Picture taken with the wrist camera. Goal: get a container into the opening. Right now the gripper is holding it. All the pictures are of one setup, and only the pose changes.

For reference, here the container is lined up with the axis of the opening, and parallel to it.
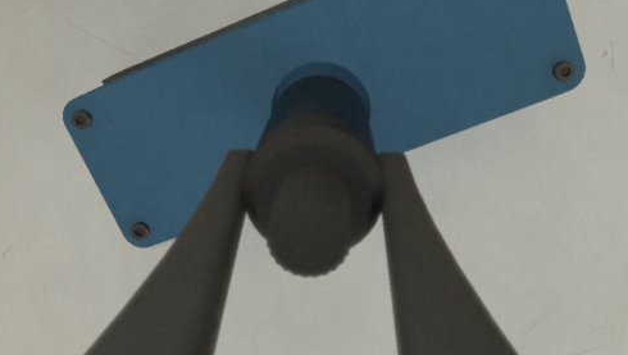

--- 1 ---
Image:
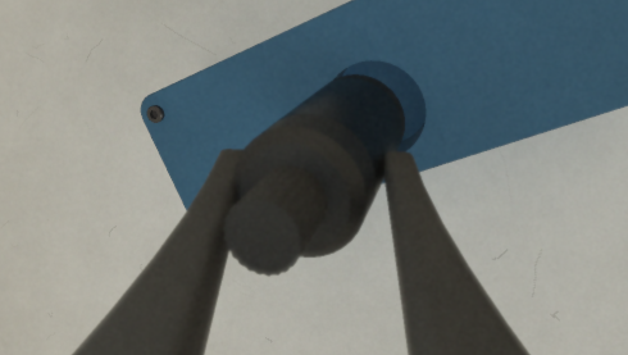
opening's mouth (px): (373, 111)
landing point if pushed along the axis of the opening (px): (364, 112)

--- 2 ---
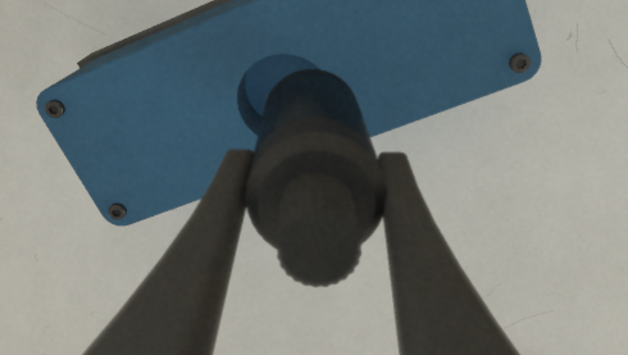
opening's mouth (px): (284, 100)
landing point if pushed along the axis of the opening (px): (313, 95)

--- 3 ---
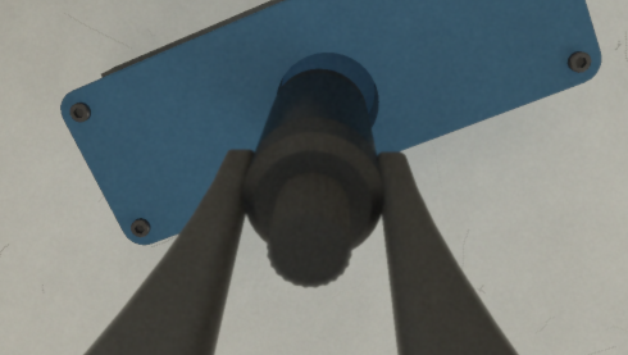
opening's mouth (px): (327, 103)
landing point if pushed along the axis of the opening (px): (320, 107)

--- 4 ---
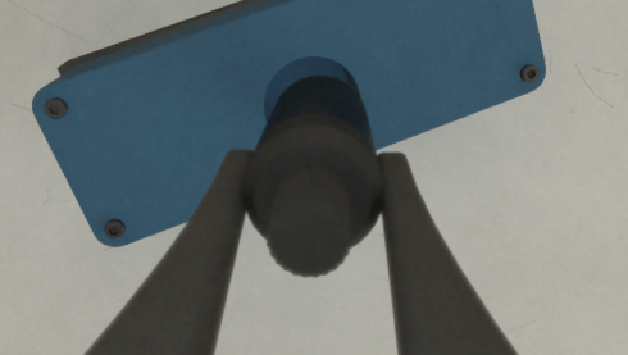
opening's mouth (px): (312, 104)
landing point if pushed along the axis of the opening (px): (312, 108)

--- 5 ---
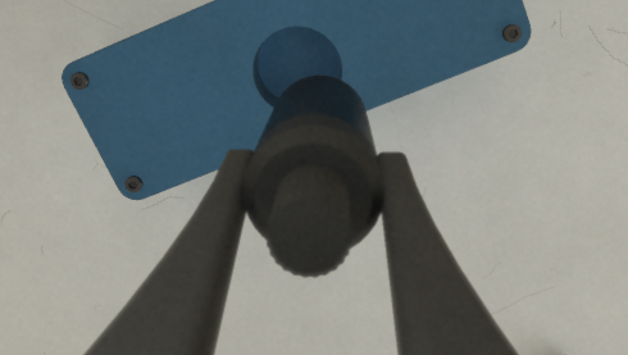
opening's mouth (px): (297, 71)
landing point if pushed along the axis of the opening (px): (319, 96)

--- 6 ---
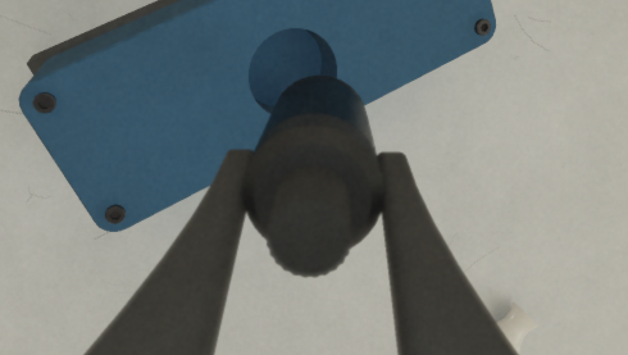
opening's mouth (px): (294, 74)
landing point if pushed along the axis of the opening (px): (294, 97)

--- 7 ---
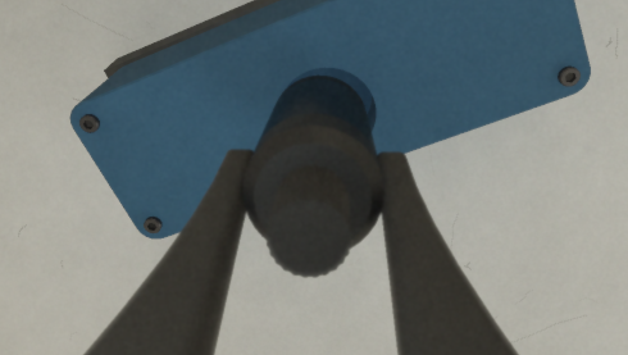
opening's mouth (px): (326, 114)
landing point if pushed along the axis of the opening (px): (320, 105)
